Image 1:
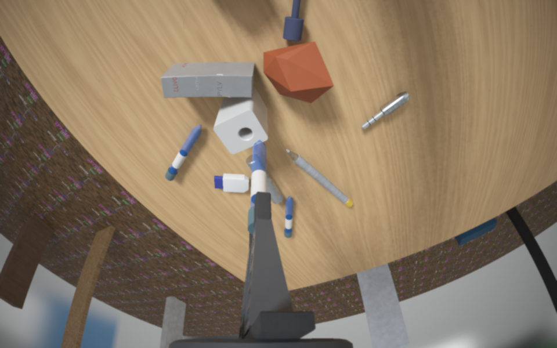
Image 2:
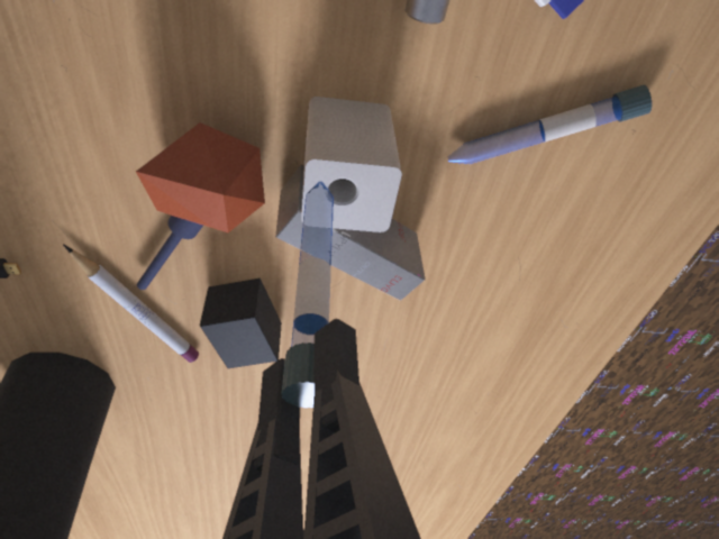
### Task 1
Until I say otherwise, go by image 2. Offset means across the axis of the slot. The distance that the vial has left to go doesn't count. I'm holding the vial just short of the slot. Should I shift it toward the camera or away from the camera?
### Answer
I should shift it away from the camera.
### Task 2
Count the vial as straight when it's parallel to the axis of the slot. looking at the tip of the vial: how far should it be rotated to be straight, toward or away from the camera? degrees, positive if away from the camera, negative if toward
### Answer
+2.2°
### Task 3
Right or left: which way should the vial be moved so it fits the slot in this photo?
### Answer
right
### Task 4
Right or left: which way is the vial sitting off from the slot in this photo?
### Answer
left
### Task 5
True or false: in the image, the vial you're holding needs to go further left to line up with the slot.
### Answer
False
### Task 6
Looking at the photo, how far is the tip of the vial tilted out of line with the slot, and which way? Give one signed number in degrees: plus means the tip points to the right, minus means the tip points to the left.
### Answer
1.8°
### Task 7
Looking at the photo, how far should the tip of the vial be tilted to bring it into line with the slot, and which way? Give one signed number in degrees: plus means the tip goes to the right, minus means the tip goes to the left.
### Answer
-1.8°
